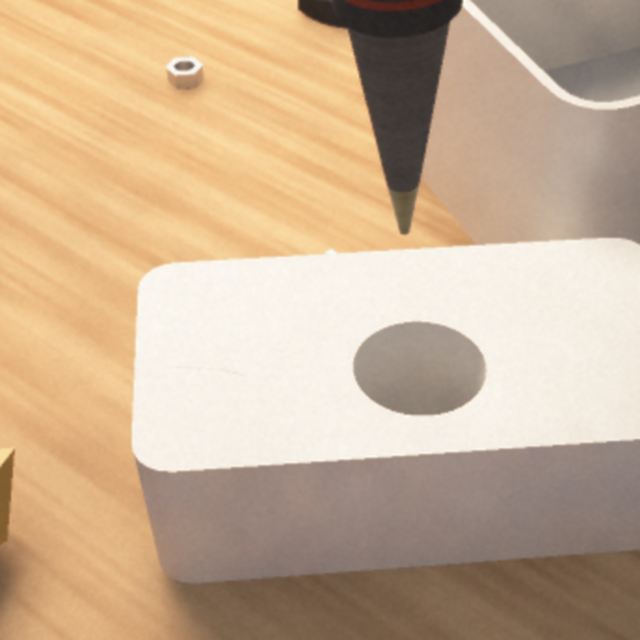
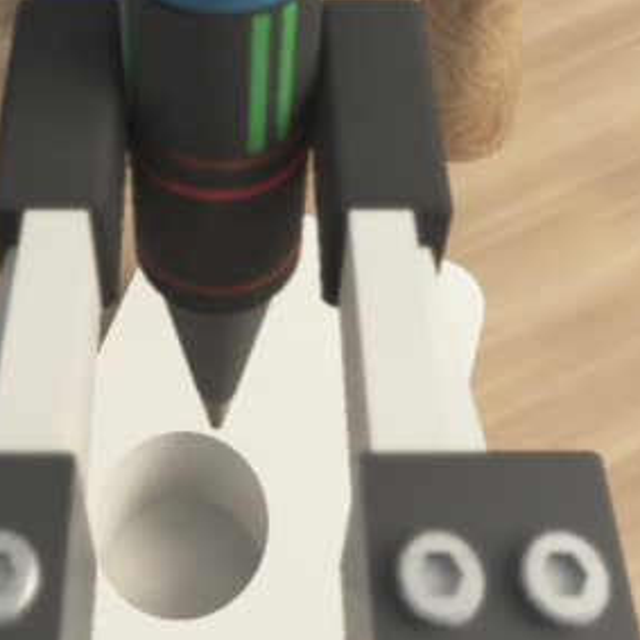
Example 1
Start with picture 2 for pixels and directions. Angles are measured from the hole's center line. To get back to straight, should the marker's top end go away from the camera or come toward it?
Toward
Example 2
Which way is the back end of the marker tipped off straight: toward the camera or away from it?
The back end is tipped away from the camera.
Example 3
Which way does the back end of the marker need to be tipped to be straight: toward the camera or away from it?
The back end needs to be tipped toward the camera.
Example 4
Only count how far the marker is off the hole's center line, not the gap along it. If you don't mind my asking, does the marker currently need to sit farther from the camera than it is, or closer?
closer
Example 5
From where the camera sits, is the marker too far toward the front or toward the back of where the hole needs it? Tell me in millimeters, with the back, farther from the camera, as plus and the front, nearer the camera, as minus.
+1.5 mm
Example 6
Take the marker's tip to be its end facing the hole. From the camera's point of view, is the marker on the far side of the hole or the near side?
The far side
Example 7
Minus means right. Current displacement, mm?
-5.4 mm
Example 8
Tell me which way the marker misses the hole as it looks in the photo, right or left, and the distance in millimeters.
Right, 5.4 millimeters
